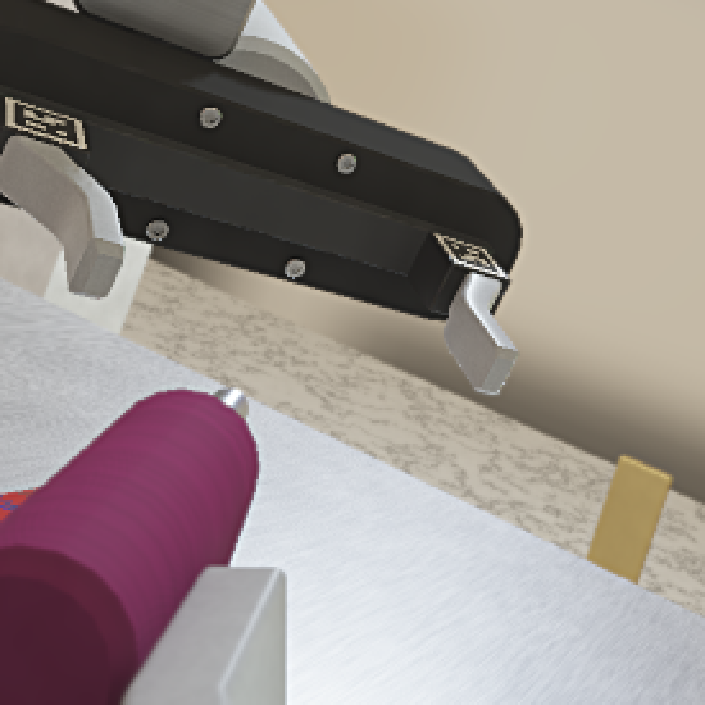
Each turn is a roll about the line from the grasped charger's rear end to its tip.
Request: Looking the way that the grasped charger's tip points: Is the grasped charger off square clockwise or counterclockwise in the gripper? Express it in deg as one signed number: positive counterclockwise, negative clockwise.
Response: -19
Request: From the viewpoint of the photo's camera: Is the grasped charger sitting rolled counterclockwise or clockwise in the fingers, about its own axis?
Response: Clockwise
